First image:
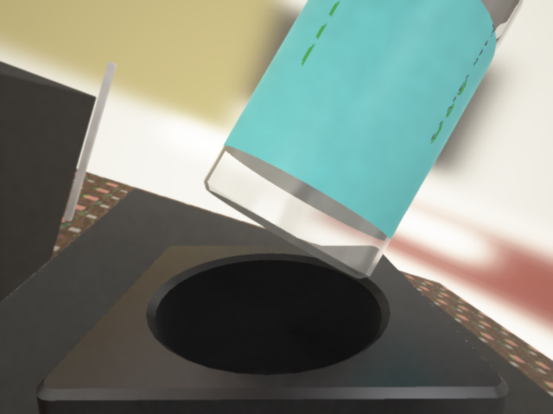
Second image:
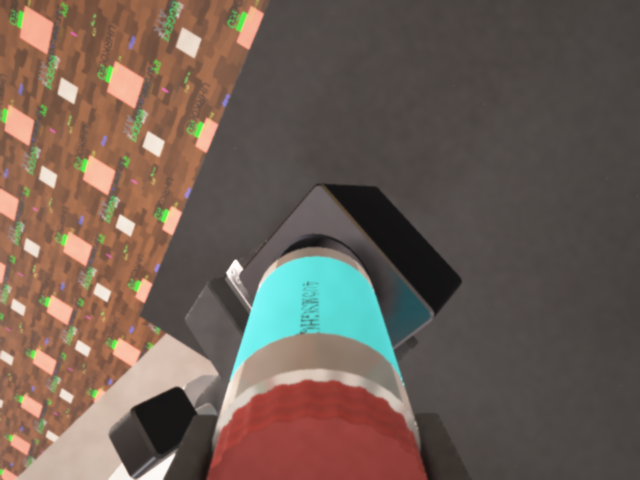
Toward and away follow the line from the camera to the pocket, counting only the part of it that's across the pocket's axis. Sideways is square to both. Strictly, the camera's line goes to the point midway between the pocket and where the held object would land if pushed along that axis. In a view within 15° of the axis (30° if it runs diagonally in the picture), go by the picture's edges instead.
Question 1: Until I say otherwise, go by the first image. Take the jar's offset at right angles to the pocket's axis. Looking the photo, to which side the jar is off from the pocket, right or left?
Right

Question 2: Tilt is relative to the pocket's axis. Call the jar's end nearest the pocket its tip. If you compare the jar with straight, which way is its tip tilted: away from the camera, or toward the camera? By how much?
Toward the camera, 13 degrees

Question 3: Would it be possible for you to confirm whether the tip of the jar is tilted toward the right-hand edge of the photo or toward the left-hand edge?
It is tilted toward the left-hand edge.

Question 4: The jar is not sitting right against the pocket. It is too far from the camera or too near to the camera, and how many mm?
Too far from the camera, by 8.2 mm.

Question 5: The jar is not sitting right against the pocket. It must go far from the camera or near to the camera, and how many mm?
Near to the camera, by 8.2 mm.

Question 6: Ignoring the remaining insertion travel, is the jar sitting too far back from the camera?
Yes.
